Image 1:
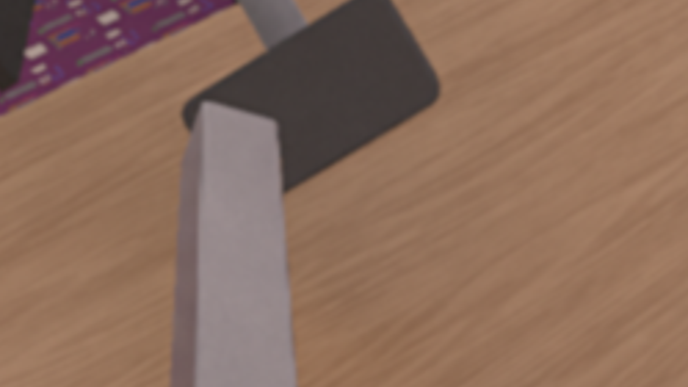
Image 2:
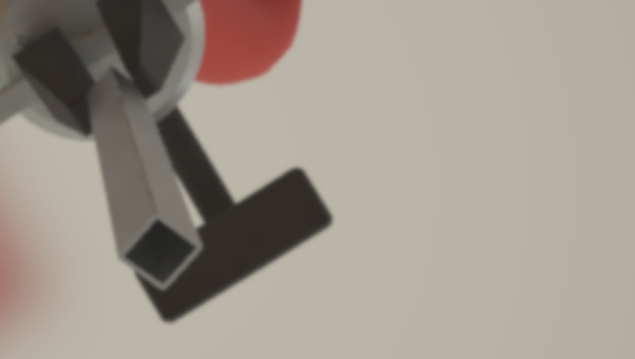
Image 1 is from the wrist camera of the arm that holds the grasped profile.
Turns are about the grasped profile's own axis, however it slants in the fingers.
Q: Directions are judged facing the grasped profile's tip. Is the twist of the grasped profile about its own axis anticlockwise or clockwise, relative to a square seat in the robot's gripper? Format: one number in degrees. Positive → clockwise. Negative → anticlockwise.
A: -19
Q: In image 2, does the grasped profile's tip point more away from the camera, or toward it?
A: toward
